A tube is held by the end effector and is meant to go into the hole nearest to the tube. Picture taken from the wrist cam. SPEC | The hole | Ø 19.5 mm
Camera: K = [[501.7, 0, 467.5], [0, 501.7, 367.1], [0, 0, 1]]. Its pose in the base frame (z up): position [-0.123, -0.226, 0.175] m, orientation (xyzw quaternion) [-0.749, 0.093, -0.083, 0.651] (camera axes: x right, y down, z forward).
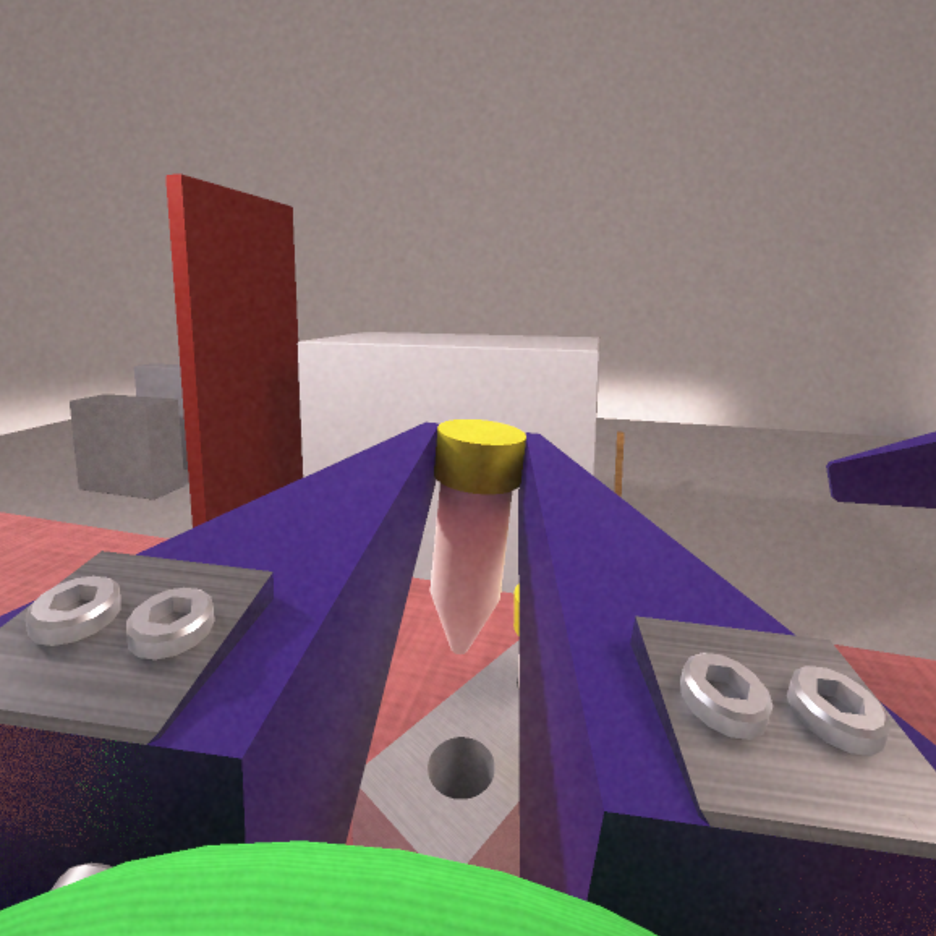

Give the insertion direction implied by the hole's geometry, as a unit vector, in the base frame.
[0.00, 0.00, -1.00]
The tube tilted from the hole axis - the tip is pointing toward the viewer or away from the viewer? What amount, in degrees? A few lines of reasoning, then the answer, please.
Tip at (459,648)
50 mm back along its center line: (477,472)
If it were straight, that would be at (459,471)
The difference has a component of 0.9 px toward the viewer
At about 1.34 px/mm, that's 0.9 / 1.34 = 0.7 mm
Its tail end leans asin(0.7 / 50) = 1° that way, so its tip points away from the viewer
Answer: 1 degree away
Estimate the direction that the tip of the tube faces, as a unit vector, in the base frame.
[-0.09, 0.03, -1.00]
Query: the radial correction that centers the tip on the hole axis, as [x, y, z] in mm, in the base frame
[1.4, 3.4, 0.0]
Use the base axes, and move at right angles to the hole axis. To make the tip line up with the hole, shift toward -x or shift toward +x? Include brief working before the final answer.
Move to the right ≈ 0.6 mm, along [0.97, -0.23, 0.00]
Move away from the viewer ≈ 3.6 mm, along [0.23, 0.97, 0.00]
x: 0.6 × 0.97 + 3.6 × 0.23 = 1.4 mm
Answer: +x
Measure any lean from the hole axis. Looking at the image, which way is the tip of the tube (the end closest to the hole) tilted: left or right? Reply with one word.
left
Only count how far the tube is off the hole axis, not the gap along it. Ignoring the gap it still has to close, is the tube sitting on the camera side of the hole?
Yes
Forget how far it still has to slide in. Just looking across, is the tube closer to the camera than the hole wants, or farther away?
closer
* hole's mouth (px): (461,766)
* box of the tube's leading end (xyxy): [450, 642, 467, 654]
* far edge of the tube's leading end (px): (459,642)
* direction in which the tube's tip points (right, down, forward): [-0.10, 0.98, 0.15]
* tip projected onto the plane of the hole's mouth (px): (459,778)
